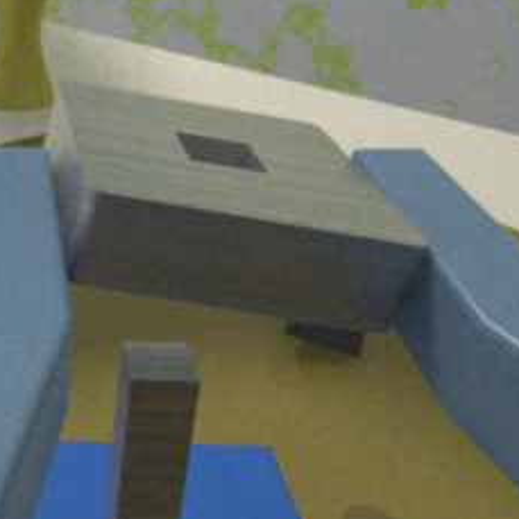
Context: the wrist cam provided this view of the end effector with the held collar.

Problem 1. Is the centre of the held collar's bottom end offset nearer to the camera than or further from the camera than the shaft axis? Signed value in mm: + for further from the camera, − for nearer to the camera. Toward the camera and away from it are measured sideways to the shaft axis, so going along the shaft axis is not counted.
2.1
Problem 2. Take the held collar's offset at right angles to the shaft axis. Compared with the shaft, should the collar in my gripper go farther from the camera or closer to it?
It should go closer to the camera.
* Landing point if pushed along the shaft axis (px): [177, 352]
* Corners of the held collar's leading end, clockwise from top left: [39, 153], [291, 196], [394, 338], [62, 284]
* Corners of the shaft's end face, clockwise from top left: [122, 341], [187, 342], [200, 381], [131, 379]
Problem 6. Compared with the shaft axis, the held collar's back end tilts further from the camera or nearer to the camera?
Further
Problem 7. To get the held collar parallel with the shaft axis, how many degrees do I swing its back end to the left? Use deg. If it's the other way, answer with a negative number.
9
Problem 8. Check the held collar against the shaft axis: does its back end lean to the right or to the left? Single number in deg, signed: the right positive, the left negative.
9
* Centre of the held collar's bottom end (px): [193, 233]
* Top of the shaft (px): [160, 360]
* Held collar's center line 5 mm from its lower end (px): [208, 189]
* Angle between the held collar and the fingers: 95 deg
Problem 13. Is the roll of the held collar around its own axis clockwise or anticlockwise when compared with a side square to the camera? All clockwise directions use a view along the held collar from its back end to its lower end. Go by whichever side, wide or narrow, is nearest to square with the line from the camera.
Anticlockwise
